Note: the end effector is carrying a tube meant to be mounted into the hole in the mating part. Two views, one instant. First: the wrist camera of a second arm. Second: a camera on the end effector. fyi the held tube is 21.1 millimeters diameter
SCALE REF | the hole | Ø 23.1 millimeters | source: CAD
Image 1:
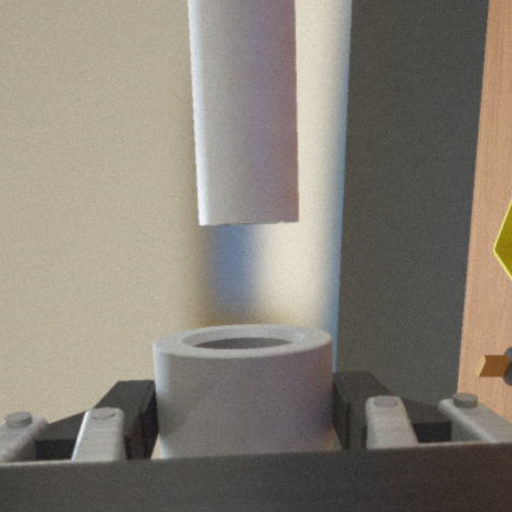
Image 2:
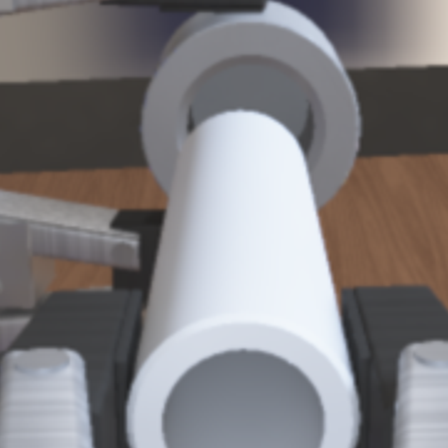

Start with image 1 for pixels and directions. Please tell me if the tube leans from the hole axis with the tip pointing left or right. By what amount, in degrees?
0.0 degrees

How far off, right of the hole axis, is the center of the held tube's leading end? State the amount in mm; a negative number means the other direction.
2.3

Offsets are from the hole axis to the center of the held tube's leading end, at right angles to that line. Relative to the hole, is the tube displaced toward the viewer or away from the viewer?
Toward the viewer
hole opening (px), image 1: (243, 337)
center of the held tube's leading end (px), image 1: (249, 223)
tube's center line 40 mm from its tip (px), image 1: (242, 17)
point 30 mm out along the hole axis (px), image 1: (237, 198)
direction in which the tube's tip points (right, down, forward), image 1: [0.03, 0.98, 0.18]
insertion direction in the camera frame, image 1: [0.03, 0.98, 0.18]
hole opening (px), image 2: (251, 129)
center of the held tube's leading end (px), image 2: (240, 175)
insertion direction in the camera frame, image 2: [-0.06, -0.28, 0.96]
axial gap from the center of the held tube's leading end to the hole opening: 24.7 mm
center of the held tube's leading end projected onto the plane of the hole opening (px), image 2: (240, 142)
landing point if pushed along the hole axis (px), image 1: (253, 338)

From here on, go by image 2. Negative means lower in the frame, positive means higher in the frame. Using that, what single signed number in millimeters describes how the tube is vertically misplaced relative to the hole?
-2.3 mm
